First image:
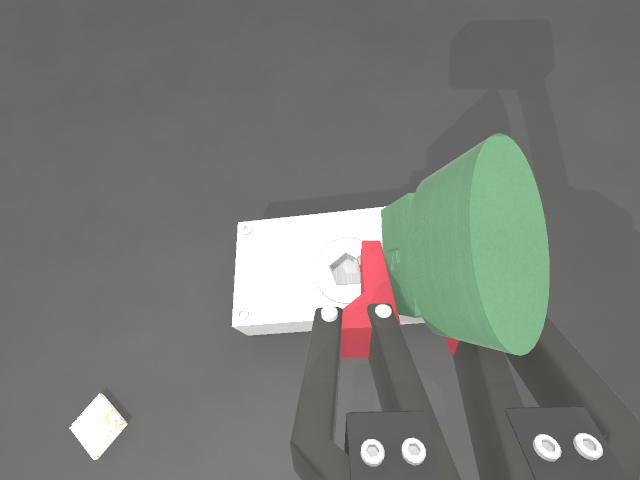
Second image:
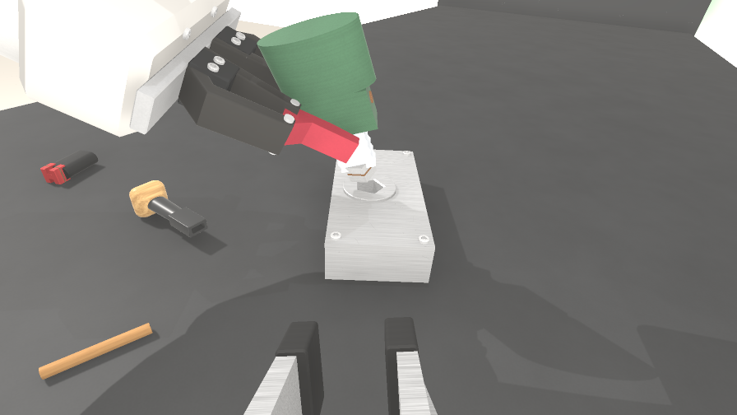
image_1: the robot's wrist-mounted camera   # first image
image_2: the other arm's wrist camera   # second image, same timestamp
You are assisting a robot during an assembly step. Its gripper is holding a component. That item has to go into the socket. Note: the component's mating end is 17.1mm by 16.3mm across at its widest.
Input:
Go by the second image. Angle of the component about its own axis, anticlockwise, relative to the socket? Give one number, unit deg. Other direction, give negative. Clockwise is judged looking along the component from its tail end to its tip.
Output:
-0.9
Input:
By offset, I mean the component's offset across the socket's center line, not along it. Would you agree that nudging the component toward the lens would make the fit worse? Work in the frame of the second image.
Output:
Yes
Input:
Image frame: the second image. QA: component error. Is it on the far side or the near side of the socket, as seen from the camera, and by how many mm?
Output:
Near side, 11.5 mm
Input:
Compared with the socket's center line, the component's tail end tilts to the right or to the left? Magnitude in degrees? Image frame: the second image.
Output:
left, 17.1°
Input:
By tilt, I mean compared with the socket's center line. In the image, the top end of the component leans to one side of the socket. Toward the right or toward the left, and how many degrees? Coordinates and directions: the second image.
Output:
Toward the left, 17.1°
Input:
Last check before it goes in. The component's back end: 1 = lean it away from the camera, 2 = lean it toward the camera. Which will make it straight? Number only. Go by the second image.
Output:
1
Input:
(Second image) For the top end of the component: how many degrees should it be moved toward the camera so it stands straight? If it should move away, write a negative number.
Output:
-17.8°
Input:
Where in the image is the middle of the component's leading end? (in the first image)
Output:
[371, 266]
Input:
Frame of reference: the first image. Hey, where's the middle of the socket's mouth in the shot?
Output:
[347, 268]
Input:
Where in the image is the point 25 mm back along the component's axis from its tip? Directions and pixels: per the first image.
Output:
[391, 262]
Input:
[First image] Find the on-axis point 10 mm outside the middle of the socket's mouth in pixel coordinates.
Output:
[346, 261]
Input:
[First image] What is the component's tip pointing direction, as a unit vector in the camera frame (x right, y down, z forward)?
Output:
[-0.17, 0.13, 0.98]
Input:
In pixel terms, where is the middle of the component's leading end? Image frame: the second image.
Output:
[362, 173]
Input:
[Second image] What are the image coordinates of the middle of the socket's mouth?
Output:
[369, 185]
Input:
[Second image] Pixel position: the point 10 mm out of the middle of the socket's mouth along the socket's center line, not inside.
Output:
[370, 171]
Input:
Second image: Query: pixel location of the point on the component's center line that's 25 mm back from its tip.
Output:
[350, 142]
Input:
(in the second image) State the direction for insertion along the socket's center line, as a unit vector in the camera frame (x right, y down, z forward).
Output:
[-0.05, 0.83, 0.55]
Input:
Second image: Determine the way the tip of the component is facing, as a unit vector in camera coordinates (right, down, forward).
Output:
[0.25, 0.61, 0.75]
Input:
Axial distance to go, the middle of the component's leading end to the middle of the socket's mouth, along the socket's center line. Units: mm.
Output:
14.9 mm
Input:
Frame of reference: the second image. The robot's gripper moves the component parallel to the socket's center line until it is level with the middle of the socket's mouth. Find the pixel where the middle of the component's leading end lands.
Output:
[361, 194]
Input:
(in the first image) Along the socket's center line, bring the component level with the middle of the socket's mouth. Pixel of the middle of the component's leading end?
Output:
[371, 276]
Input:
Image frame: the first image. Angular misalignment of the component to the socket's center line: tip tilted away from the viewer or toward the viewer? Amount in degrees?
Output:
away, 18.5°
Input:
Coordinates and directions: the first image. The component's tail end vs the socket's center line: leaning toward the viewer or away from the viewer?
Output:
toward
